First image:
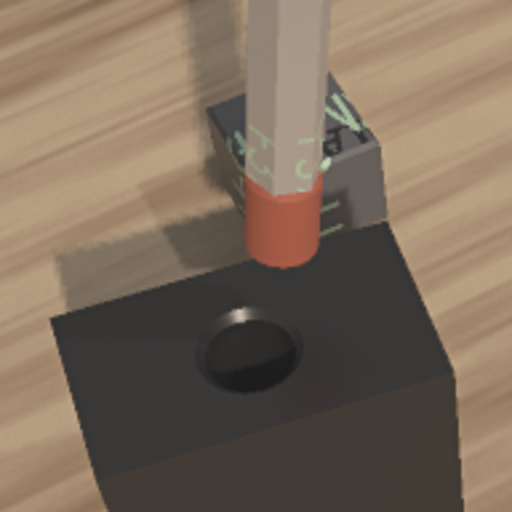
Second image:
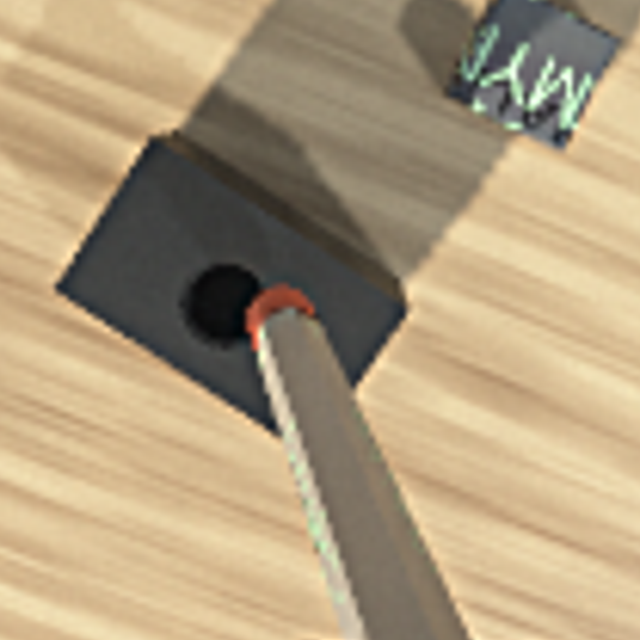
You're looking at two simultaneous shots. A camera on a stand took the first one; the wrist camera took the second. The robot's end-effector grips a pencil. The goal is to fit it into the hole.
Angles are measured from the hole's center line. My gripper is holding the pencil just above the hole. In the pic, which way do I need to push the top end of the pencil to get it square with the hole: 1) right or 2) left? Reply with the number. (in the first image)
2
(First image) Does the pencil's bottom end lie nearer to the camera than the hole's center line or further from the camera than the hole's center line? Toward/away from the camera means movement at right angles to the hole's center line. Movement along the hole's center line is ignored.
further
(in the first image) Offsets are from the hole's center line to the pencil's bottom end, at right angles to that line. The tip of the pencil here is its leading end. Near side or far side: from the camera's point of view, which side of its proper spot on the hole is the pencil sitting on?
Far side
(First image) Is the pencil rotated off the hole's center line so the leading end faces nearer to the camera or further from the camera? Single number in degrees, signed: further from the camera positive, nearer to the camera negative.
-1
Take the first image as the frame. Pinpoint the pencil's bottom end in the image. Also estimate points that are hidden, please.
(281, 244)
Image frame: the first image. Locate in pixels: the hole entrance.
(249, 350)
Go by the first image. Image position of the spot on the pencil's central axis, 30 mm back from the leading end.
(287, 80)
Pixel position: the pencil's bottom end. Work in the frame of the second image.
(280, 317)
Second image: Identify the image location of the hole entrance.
(226, 303)
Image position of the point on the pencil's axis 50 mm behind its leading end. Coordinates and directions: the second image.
(315, 408)
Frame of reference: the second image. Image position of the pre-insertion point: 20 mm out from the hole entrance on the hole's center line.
(217, 321)
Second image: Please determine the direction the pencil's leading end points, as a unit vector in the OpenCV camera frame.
[-0.20, -0.32, 0.93]
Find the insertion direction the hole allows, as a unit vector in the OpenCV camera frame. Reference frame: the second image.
[-0.07, -0.23, 0.97]
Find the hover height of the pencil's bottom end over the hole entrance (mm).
14.1 mm
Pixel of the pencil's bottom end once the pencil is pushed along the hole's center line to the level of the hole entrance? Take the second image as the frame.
(283, 304)
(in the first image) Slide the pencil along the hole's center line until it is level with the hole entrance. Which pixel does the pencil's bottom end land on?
(293, 308)
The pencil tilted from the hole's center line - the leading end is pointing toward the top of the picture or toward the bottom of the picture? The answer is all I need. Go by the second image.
up
